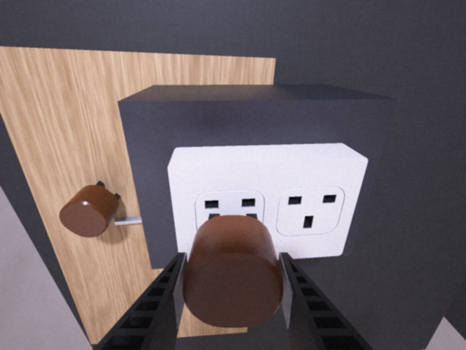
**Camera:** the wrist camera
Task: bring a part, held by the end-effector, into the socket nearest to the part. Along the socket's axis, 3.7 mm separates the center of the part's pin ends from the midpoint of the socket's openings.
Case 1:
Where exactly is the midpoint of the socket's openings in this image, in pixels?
(230, 216)

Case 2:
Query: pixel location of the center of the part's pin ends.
(232, 229)

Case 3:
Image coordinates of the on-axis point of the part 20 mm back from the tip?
(232, 250)

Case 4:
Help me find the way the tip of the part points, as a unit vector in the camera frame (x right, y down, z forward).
[0.00, -0.33, 0.94]

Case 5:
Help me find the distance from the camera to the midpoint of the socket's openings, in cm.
14.6 cm

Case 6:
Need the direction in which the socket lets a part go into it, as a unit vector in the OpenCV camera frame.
[-0.09, -0.44, 0.89]

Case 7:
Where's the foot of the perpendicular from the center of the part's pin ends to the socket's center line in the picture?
(230, 220)

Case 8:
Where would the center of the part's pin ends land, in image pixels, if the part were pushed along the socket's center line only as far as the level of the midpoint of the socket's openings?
(232, 225)

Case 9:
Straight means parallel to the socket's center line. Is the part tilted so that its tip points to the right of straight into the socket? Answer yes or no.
yes

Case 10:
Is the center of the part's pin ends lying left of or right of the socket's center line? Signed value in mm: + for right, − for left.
0.5

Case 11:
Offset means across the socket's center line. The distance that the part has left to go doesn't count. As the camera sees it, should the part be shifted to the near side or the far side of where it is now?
the near side

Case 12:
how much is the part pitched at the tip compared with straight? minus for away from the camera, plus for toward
-7.3°

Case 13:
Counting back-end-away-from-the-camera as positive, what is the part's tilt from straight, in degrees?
-7.3 degrees
